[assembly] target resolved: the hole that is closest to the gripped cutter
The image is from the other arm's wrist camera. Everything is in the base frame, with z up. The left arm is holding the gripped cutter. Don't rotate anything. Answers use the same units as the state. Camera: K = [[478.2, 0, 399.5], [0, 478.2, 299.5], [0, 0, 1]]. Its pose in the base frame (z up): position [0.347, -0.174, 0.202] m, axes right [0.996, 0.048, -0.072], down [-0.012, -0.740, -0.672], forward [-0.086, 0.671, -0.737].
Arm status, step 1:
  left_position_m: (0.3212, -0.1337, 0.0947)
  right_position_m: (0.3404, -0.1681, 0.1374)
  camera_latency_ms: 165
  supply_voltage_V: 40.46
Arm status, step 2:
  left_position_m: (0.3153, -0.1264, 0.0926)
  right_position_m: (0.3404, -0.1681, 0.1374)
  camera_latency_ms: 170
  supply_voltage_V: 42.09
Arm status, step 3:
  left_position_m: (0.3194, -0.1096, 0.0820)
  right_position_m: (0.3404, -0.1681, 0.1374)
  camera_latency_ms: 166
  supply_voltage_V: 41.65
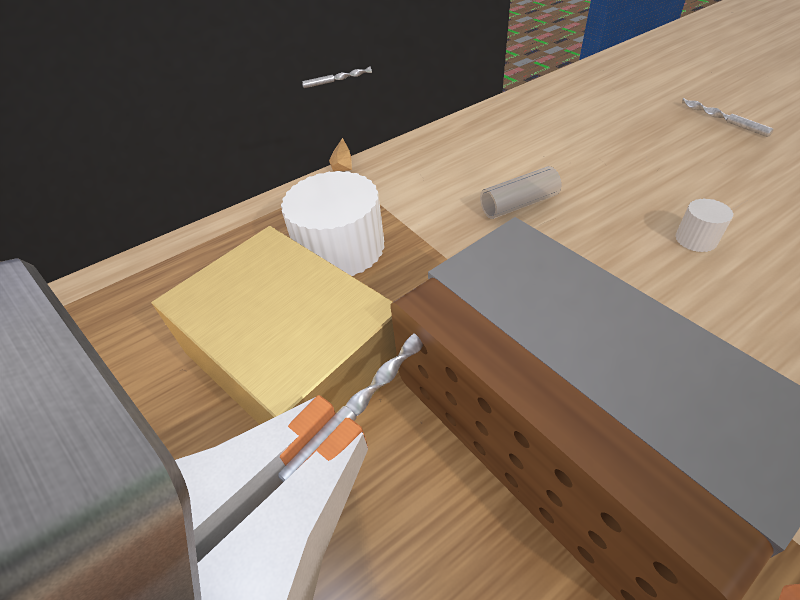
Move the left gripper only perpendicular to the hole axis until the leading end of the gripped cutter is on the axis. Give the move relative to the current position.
(0.0005, -0.0006, -0.0034)
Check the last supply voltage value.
41.65 V
